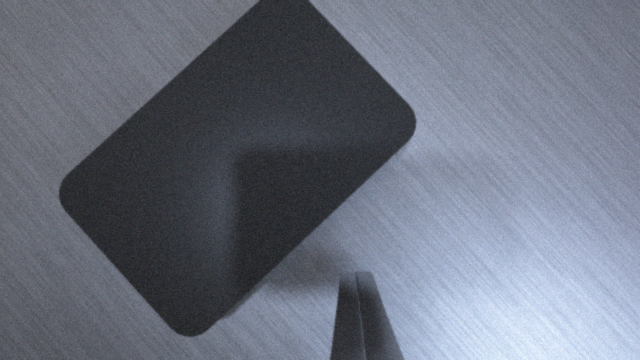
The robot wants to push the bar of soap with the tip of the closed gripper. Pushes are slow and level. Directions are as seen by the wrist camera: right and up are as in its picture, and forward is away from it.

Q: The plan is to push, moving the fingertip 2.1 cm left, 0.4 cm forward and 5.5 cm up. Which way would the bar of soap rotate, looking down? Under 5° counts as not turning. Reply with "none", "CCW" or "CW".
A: CCW

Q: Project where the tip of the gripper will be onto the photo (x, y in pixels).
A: (283, 92)

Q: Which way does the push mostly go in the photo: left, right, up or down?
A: up

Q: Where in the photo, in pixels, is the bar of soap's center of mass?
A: (245, 162)
